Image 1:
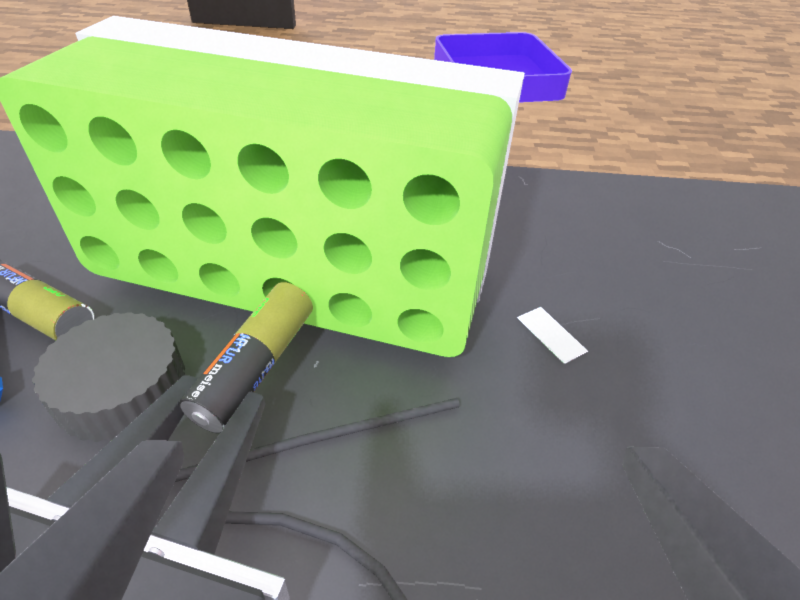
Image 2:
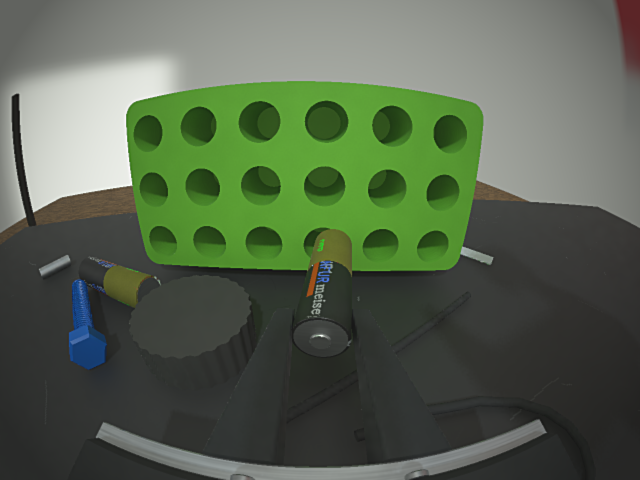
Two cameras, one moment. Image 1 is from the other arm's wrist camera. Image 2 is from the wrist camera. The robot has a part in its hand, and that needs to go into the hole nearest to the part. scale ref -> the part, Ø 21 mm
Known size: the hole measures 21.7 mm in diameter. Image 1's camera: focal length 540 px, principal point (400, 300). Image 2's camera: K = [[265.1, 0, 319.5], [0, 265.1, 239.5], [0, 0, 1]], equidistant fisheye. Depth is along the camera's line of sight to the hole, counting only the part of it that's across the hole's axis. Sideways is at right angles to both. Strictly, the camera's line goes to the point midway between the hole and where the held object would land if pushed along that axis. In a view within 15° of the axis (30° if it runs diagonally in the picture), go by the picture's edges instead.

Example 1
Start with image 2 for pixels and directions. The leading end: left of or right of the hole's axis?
right
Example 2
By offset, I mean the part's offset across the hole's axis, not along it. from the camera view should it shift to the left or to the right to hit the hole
to the left
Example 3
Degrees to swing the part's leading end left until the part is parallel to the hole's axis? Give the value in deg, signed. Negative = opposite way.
7
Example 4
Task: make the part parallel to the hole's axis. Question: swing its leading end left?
yes
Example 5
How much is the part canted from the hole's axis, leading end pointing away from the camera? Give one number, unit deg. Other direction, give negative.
-1
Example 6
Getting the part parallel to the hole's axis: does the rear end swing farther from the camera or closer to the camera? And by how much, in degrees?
1° closer
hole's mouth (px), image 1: (283, 295)
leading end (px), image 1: (293, 299)
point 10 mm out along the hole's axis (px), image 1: (274, 309)
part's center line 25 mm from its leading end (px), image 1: (264, 336)
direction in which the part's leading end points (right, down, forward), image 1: [0.38, -0.66, 0.65]
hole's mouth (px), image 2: (322, 245)
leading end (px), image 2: (333, 245)
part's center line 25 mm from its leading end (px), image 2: (330, 269)
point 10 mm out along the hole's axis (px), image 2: (323, 253)
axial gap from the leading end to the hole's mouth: 1.3 mm
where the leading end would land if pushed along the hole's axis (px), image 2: (333, 244)
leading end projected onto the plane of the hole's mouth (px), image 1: (294, 297)
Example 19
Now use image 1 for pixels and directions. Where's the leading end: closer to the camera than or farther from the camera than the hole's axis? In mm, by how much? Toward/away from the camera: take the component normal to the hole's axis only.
3.2 mm closer
